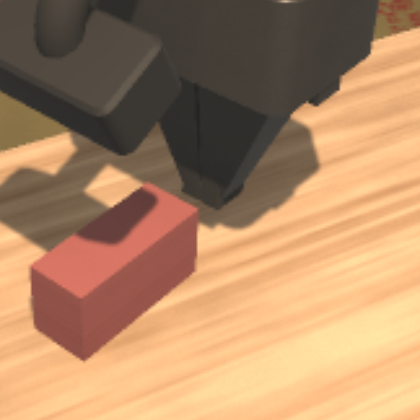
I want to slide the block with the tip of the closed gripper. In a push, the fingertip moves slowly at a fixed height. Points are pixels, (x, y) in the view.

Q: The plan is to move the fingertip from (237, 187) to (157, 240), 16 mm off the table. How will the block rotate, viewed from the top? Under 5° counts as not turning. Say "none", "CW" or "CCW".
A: none

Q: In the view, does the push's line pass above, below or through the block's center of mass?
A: Through it

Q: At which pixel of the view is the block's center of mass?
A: (117, 268)

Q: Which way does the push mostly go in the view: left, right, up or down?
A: left
